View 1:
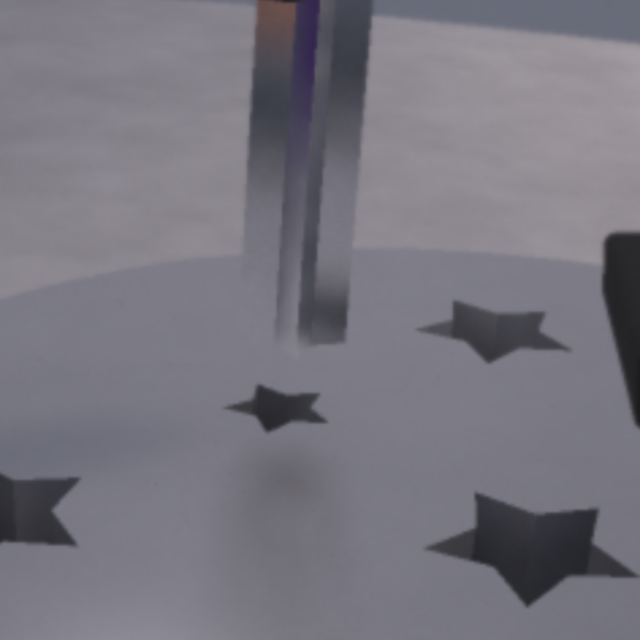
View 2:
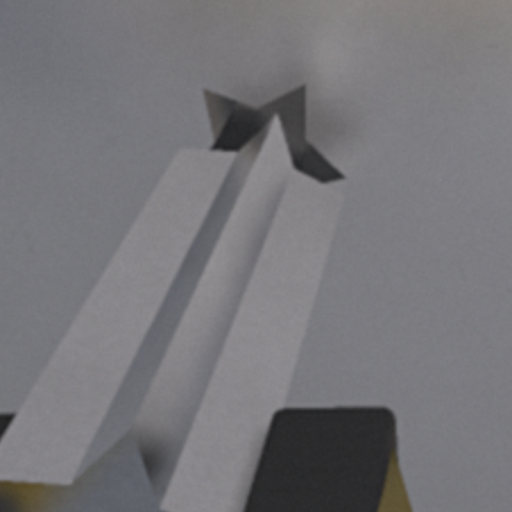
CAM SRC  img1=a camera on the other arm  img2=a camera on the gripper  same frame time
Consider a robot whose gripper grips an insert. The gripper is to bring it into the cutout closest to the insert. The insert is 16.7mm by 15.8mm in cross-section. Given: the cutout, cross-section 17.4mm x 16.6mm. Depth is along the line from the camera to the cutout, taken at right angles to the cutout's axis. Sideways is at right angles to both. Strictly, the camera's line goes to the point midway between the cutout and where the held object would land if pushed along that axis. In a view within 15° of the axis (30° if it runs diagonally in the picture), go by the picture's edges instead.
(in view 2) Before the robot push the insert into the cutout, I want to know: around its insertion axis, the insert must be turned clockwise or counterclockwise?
Clockwise

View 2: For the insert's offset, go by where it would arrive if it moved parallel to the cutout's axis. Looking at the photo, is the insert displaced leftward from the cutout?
No

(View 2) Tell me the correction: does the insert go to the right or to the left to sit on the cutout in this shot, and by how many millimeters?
To the left, 1 millimeter

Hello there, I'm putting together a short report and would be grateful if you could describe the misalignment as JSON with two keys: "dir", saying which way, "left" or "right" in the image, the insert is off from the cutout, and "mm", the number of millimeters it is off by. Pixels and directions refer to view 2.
{"dir": "right", "mm": 1}
